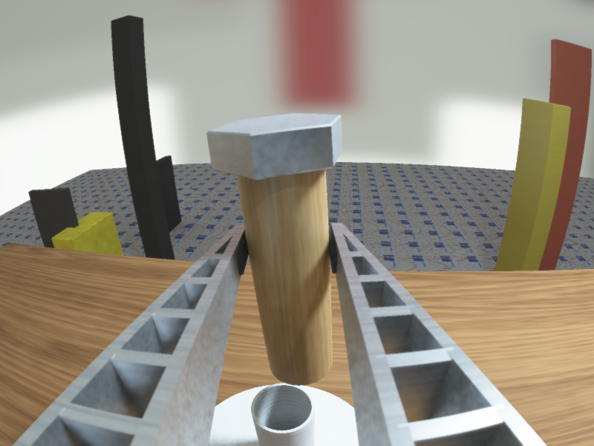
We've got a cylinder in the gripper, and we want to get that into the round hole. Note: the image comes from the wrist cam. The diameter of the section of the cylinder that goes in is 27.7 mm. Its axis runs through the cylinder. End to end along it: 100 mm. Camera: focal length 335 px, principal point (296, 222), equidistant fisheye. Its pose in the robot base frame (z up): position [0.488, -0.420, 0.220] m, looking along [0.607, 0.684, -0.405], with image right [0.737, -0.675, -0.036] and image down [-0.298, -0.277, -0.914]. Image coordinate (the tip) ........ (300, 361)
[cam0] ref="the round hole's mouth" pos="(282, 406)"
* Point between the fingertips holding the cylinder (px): (288, 233)
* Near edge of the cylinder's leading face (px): (303, 385)
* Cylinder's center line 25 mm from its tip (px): (296, 319)
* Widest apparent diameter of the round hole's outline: 58 px
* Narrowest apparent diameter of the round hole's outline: 45 px
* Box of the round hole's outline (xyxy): [253, 385, 311, 430]
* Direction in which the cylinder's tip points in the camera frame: [0.08, 0.91, 0.41]
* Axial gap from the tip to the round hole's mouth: 28.3 mm
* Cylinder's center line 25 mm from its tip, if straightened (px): (298, 318)
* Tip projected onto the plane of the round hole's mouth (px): (302, 398)
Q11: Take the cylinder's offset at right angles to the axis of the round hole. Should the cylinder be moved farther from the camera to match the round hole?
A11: No
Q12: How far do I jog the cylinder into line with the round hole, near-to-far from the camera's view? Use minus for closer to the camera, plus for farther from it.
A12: -4.5 mm
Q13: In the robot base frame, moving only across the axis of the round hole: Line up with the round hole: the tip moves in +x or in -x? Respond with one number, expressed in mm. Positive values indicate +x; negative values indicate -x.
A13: -10.6
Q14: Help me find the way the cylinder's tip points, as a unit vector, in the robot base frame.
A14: [0.04, -0.02, -1.00]
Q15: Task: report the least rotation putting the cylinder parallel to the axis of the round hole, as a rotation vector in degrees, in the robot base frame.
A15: [1, 2, 0]
